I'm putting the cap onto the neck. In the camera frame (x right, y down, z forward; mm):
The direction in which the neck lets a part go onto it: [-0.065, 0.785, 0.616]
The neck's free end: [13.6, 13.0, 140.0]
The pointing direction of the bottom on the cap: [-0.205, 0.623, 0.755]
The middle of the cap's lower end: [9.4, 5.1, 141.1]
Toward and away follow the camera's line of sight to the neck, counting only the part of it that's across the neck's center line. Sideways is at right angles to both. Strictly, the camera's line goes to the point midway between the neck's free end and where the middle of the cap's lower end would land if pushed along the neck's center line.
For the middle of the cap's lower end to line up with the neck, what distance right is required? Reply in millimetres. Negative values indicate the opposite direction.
5.4
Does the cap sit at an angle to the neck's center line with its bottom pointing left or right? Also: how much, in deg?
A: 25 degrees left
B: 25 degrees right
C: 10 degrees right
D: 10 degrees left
D
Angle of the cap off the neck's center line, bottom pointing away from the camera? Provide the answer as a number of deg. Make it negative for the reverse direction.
11
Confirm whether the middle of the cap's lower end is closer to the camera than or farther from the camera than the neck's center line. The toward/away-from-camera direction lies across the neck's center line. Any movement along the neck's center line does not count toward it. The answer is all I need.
farther
